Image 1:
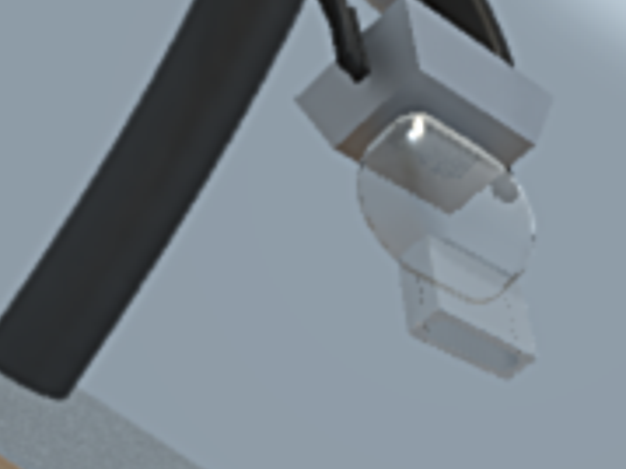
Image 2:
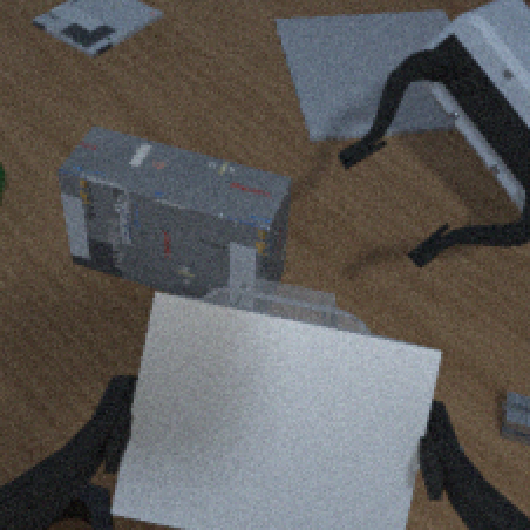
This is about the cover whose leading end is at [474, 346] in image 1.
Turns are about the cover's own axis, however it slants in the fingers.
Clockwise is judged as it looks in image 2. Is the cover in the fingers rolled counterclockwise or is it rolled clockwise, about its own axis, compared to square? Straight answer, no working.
Clockwise
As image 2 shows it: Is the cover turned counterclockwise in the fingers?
No
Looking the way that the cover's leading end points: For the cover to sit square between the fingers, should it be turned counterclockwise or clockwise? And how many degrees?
7 degrees counterclockwise
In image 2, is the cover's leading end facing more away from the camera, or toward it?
Away
